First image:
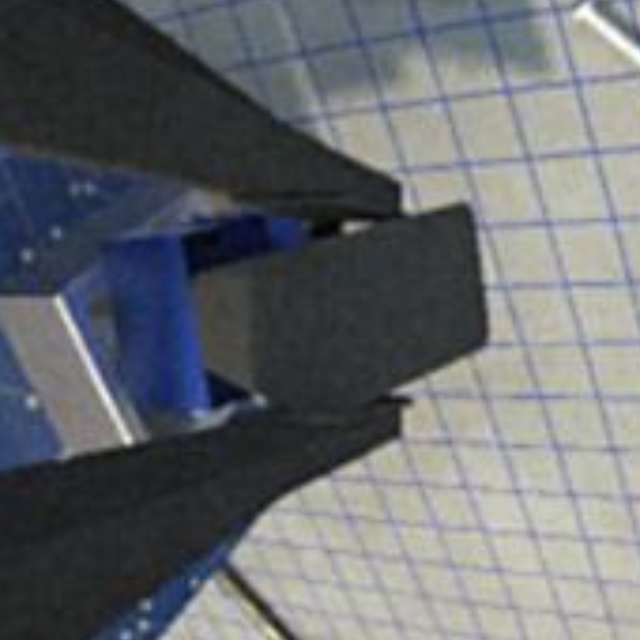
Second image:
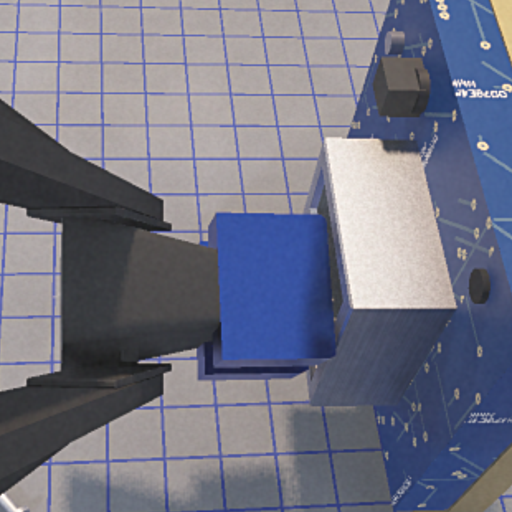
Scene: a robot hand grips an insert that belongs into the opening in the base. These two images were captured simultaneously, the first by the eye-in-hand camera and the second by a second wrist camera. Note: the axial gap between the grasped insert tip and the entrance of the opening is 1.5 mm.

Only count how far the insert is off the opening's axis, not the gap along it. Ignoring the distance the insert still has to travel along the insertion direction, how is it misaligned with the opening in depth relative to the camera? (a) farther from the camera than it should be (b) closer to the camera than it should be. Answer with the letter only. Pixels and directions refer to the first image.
b

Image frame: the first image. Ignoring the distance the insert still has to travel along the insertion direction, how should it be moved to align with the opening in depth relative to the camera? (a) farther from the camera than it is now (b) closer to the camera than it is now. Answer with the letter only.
a

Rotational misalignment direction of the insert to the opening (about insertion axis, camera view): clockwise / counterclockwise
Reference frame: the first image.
clockwise

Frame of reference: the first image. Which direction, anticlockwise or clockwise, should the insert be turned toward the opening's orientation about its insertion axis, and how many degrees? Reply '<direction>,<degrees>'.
anticlockwise,19

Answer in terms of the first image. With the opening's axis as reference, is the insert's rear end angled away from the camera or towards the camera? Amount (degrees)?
Towards, 5 degrees

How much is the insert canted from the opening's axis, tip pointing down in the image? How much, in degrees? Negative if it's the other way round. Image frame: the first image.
0

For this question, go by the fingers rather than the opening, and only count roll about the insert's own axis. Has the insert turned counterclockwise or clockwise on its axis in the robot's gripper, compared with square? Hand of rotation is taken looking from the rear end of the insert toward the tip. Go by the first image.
Counterclockwise
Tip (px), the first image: (171, 304)
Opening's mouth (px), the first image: (178, 334)
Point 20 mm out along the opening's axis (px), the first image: (280, 336)
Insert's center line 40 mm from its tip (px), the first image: (382, 303)
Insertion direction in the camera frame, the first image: [-0.87, 0.00, 0.50]
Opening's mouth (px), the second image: (316, 276)
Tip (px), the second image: (311, 301)
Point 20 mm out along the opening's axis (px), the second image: (202, 276)
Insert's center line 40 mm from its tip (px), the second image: (75, 301)
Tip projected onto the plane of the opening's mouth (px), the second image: (320, 301)
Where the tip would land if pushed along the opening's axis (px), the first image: (164, 304)

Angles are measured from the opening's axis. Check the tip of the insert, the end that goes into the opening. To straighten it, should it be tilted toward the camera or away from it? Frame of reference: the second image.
Toward the camera

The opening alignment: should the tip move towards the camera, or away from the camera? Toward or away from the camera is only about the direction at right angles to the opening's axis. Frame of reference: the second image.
Away

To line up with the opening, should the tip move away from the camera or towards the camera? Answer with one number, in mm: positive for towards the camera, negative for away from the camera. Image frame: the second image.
-3.0
